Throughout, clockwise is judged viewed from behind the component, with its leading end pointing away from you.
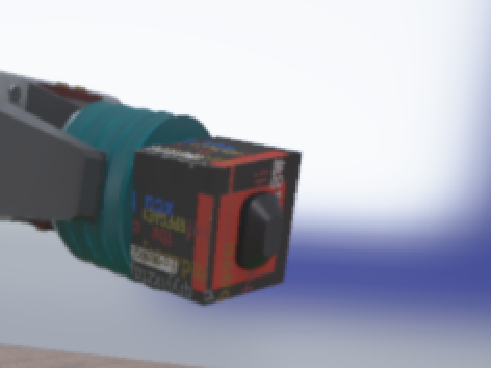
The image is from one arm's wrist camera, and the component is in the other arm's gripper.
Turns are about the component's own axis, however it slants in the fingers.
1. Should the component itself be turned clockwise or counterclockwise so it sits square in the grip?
counterclockwise
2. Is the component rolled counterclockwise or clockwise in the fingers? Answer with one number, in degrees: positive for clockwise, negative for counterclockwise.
13
